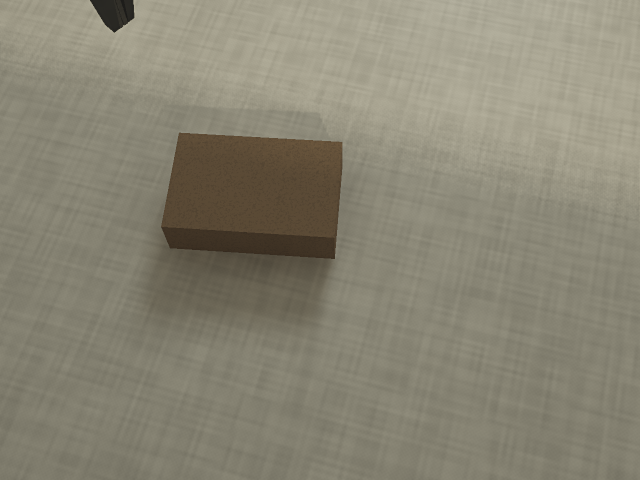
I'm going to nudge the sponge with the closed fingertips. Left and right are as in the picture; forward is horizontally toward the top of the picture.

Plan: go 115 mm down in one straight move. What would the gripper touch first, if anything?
Nothing
